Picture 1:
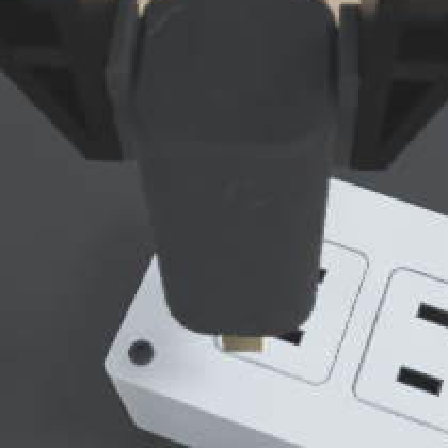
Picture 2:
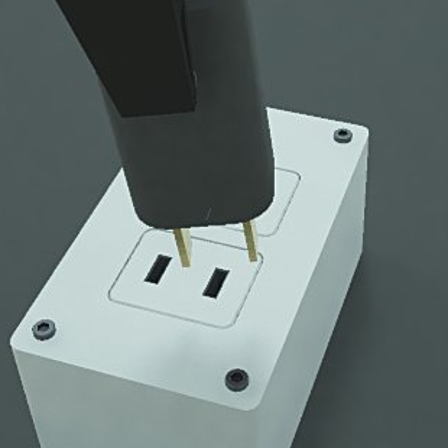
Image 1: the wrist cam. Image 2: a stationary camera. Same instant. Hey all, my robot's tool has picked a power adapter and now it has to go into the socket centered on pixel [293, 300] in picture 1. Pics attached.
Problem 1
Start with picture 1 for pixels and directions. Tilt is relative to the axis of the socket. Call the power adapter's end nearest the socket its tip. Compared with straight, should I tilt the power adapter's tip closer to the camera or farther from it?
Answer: Farther from the camera.

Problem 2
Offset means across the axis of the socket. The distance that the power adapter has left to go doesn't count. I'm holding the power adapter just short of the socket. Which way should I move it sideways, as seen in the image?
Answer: Right.

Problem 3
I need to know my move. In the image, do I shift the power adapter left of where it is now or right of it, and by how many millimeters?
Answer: Right of it, 8.2 mm

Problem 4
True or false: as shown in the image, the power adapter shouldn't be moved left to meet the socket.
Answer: True

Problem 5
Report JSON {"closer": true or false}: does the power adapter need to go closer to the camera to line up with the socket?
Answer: {"closer": false}

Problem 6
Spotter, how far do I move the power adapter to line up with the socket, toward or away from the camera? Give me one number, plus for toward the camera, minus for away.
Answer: -8.0 mm

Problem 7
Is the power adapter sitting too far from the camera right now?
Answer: No

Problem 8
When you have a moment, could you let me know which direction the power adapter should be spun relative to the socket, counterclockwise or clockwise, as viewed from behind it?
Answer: Clockwise
